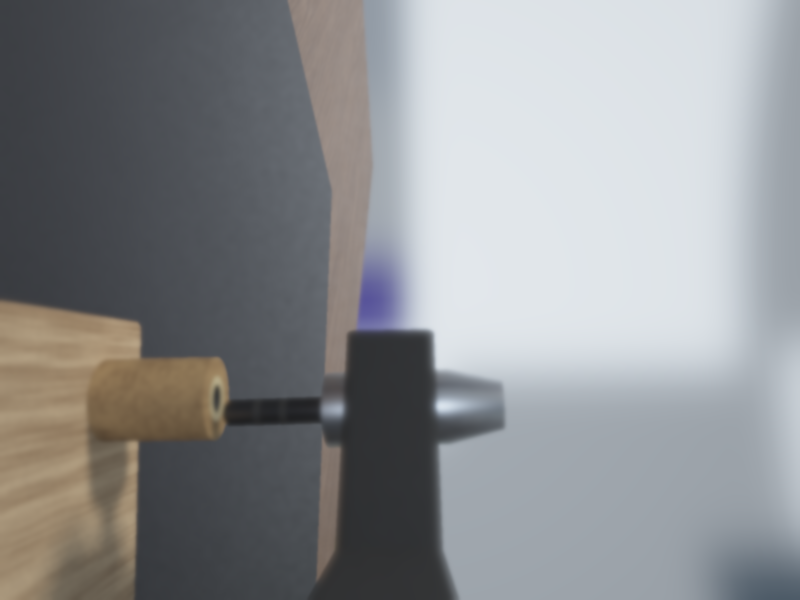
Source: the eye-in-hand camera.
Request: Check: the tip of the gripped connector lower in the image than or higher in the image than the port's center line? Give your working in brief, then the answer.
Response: Tip at (225, 413), port at (216, 398)
Gap along the axis ≈ 1.4 mm
Pushed straight in, it lands at (215, 413)
Its miss has a component of 14.7 px down in the image
Scale that way ≈ 7.52 px/mm
Offset = 14.7 / 7.52 = 2.0 mm
=> lower
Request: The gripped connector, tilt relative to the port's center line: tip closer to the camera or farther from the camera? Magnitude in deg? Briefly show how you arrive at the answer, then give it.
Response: If it were straight, the gripped connector would be seen about 73° from end-on
It's seen about 70° from end-on
Its back end leans 73 - 70 = 3° closer to the camera, so its tip points farther from the camera
=> 3° farther
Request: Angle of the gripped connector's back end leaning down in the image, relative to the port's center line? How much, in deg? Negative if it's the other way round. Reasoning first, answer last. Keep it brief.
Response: Tip at (225, 413)
30 mm back along its center line: (449, 406)
If it were straight, that would be at (449, 409)
The difference has a component of 4.0 px up in the image
At about 7.71 px/mm, that's 4.0 / 7.71 = 0.5 mm
Its back end leans asin(0.5 / 30) = 1° that way, so its tip points down in the image
=> -1
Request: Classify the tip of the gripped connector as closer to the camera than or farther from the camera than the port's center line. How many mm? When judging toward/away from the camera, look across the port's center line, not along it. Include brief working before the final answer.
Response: Tip at (225, 413), port at (216, 398)
Gap along the axis ≈ 1.4 mm
Pushed straight in, it lands at (215, 413)
Its miss has a component of 0.3 px closer to the camera
Scale that way ≈ 2.31 px/mm
Offset = 0.3 / 2.31 = 0.1 mm
=> 0.1 mm closer
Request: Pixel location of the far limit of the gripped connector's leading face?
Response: (229, 412)
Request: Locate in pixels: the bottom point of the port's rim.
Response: (216, 412)
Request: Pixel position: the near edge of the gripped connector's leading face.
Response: (222, 413)
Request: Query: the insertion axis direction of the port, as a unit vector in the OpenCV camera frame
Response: [-1.00, 0.02, 0.03]
